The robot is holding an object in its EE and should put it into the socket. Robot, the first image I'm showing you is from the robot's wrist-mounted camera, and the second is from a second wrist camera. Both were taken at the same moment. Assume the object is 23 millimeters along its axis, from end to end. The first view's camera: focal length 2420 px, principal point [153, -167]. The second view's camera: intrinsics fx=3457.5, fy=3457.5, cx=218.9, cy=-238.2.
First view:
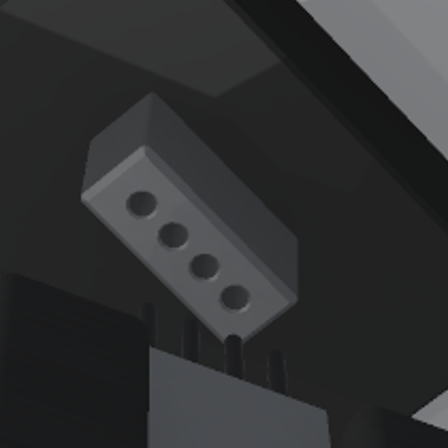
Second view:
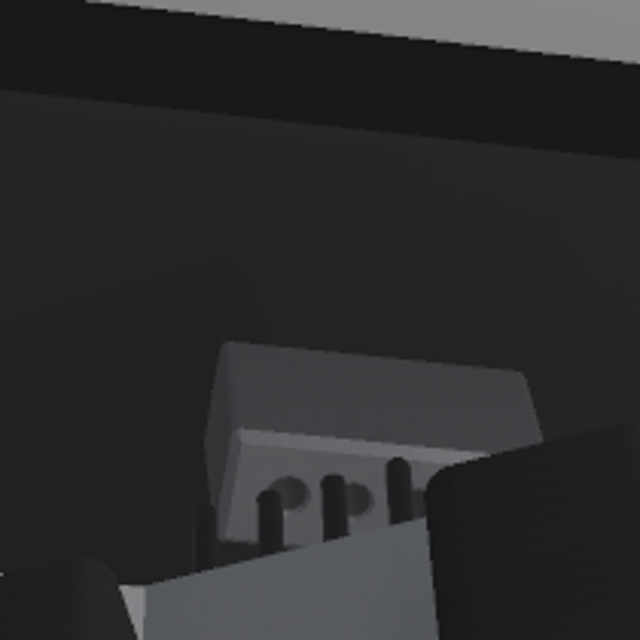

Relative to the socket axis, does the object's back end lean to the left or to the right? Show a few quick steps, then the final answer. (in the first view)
Tip at [211, 334]
10 mm back along its center line: [216, 442]
If it were straight, that would be at [205, 436]
The difference has a component of 11.4 px to the right
At about 19.76 px/mm, that's 11.4 / 19.76 = 0.6 mm
Its back end leans asin(0.6 / 10) = 3° that way, so its tip points to the left
Final answer: Right
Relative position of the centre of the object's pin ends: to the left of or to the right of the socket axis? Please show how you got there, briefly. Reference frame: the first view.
Tip at [211, 334], socket at [189, 252]
Gap along the axis ≈ 2.2 mm
Pushed straight in, it lands at [213, 313]
Its miss has a component of 28.5 px to the right
Scale that way ≈ 18.14 px/mm
Offset = 28.5 / 18.14 = 1.6 mm
Final answer: Right
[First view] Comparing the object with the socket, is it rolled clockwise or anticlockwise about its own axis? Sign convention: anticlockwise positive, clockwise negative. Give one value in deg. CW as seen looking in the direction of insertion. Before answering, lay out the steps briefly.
Across its tip, its midline runs from [140, 307] to [283, 360]
Matched to the socket, that would run from [159, 284] to [263, 383]
So it's rolled about 25° anticlockwise
Final answer: 25
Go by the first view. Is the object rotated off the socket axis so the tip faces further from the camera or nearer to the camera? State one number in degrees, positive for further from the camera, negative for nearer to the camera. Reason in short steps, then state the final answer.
Tip at [211, 334]
10 mm back along its center line: [216, 442]
If it were straight, that would be at [205, 436]
The difference has a component of 4.9 px further from the camera
At about 17.06 px/mm, that's 4.9 / 17.06 = 0.3 mm
Its back end leans asin(0.3 / 10) = 2° that way, so its tip points nearer to the camera
Final answer: -2
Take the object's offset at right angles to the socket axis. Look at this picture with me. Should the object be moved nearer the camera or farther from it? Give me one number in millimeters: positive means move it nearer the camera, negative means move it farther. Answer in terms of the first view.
+3.7 mm
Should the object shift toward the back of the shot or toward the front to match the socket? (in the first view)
Toward the front
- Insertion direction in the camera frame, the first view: [0.06, -0.32, 0.94]
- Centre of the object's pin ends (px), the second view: [301, 492]
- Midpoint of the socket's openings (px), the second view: [383, 505]
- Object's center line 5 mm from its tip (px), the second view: [304, 567]
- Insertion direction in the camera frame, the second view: [-0.06, -0.34, 0.94]
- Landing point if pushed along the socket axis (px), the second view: [296, 462]
